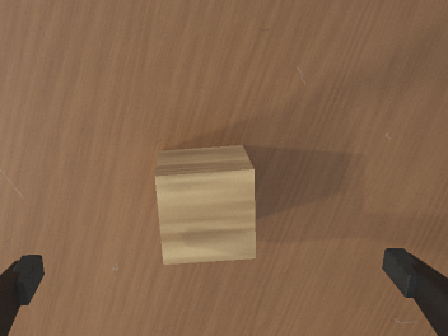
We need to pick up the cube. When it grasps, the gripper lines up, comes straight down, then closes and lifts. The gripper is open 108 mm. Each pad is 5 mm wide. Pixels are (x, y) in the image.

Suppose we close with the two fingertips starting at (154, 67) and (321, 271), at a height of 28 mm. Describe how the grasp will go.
It slips out as the fingers close.
